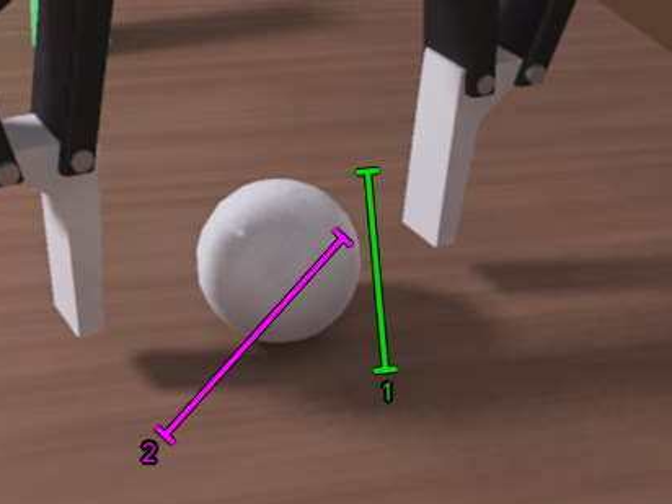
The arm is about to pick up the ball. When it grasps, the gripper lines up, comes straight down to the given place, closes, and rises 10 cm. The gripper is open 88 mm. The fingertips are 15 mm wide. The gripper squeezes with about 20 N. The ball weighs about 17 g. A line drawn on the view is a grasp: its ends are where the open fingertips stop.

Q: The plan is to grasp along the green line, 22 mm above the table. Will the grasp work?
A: No
